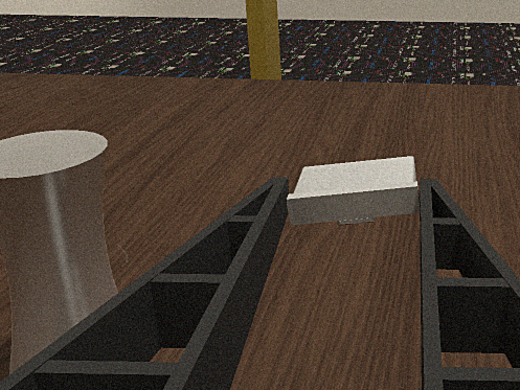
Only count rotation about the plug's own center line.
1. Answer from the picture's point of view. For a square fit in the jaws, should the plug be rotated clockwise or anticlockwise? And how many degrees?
7.0 degrees clockwise
